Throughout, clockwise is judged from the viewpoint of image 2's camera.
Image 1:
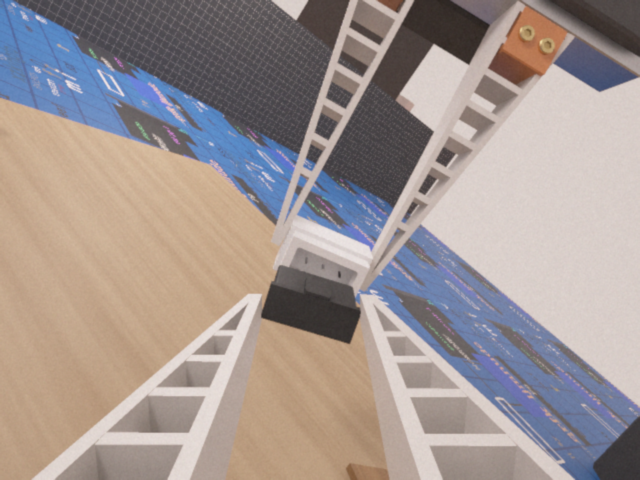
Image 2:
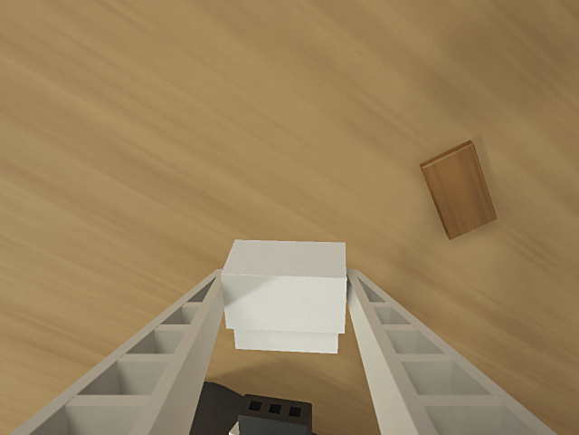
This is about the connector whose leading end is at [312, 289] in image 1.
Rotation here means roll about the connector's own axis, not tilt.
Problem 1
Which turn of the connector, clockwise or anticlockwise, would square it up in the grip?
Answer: clockwise
